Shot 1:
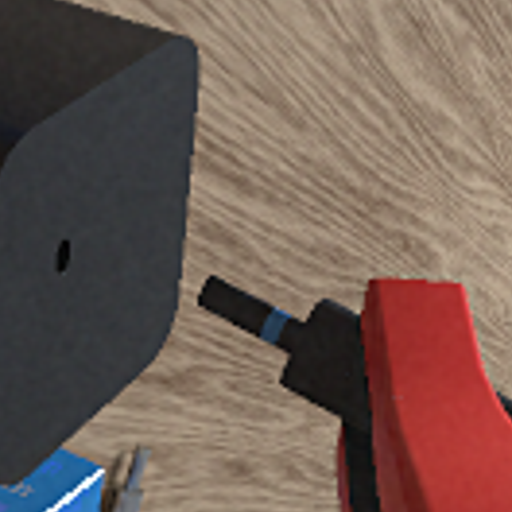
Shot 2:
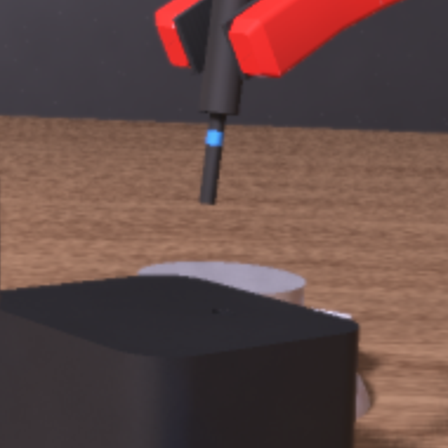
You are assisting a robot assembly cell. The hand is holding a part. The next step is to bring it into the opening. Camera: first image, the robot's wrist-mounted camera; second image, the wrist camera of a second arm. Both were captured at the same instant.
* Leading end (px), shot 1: [205, 290]
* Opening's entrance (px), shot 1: [63, 256]
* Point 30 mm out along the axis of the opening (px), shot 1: [270, 337]
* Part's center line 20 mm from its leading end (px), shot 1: [339, 360]
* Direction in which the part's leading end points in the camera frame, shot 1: [-0.74, -0.46, 0.49]
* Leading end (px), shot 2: [207, 204]
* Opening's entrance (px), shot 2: [224, 312]
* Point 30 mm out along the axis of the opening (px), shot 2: [232, 134]
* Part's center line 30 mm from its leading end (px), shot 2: [229, 25]
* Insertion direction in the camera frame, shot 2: [-0.04, 1.00, 0.01]
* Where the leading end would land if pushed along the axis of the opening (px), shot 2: [202, 314]
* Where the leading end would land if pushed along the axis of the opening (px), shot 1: [83, 243]

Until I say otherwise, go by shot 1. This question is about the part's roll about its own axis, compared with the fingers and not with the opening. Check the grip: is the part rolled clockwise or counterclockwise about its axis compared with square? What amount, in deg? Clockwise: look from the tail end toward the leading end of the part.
Clockwise, 31.3°

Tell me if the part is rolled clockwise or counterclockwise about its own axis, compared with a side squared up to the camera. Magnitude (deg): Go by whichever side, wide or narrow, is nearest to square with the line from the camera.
Can't tell exactly from this view: probably between 2.0° clockwise and 50.0° counterclockwise. I'd look again from closer, or from another side.

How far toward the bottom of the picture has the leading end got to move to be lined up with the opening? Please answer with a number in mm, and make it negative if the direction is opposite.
+2.5

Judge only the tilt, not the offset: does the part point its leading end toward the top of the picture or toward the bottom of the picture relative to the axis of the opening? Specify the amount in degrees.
Up, 6.1°

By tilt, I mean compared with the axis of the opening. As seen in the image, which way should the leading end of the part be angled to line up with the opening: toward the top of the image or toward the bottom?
bottom

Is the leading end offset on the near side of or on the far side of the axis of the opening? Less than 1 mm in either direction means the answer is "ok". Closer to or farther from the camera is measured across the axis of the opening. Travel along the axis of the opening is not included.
Far side

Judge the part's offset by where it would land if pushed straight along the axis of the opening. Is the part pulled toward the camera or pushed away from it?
pushed

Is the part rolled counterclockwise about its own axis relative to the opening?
No

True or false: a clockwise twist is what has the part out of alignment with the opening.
True

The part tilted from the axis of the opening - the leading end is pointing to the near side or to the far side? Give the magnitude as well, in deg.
Far side, 5.1°

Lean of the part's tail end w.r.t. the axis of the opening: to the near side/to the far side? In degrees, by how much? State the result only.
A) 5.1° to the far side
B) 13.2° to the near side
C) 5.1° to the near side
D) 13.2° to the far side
C
